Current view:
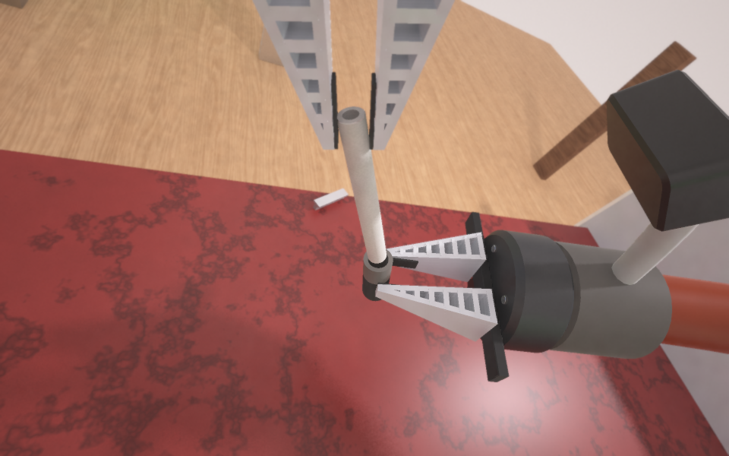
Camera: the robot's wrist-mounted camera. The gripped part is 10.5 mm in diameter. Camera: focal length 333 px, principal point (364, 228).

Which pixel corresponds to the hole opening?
(378, 259)
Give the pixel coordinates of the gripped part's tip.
(377, 255)
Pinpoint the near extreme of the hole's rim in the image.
(377, 268)
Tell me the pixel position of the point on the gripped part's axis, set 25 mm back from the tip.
(372, 228)
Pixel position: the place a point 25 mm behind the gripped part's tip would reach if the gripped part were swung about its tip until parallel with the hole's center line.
(379, 228)
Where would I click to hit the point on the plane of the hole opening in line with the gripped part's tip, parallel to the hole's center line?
(376, 261)
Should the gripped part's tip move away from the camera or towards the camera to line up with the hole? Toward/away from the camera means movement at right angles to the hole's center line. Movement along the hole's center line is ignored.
away
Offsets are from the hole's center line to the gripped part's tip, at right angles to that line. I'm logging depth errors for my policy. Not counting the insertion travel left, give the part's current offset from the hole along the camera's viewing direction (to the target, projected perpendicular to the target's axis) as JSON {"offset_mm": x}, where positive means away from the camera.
{"offset_mm": -1.7}
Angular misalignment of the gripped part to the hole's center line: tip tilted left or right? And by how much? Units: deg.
9° right
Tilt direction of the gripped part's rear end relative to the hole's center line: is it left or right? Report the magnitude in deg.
9° left
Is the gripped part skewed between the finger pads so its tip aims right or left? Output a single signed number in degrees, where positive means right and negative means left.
+9
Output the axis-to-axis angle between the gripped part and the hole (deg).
9
